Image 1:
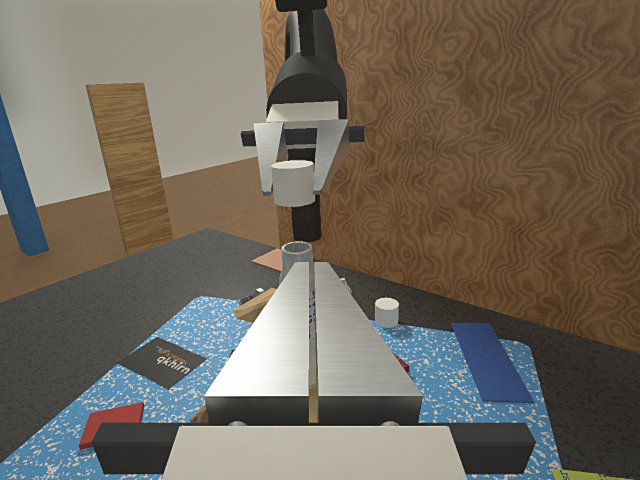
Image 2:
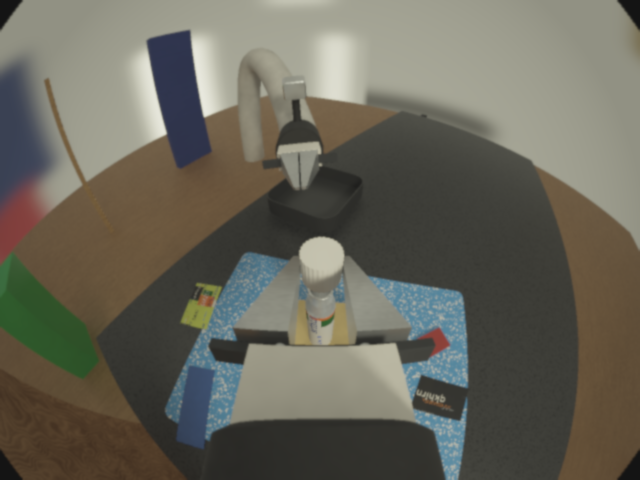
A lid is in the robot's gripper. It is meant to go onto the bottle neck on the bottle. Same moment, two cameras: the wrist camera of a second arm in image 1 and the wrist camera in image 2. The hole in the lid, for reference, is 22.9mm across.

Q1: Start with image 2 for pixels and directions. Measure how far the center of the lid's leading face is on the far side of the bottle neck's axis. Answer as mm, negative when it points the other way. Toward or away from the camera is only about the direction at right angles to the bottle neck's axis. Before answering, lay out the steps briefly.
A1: Image 2: bottom at [321, 276], bottle neck at [320, 288]
Image 1: bottom at [294, 200], bottle neck at [296, 247]
Let g be the gap along the axis, d the offset away from image 2's camera, and s the offset to the right in image 2
s ≈ 0.6 mm
In image 2 it looks 8.9 mm out along the axis: 0.54 g + 0.84 d = 8.9
In image 1 it looks 32.0 mm out along the axis: 0.92 g - 0.38 d + 0.06 s = 32.0
Solving: g = 30.9 mm, d = -9.3 mm
Answer: -9.3
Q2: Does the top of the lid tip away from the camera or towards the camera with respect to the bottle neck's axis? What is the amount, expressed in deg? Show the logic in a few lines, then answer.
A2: If it were straight, the lid would be seen about 36° from end-on
It's seen about 36° from end-on
Its top leans 36 - 36 = 0°
Answer: 0 degrees
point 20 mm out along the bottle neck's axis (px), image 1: [294, 220]
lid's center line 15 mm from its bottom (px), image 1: [293, 179]
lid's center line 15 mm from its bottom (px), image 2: [321, 263]
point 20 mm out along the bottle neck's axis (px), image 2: [320, 274]
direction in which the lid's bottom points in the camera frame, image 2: [0.00, 0.70, 0.71]
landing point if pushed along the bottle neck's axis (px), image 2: [321, 298]
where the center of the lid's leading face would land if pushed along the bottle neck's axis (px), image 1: [297, 242]
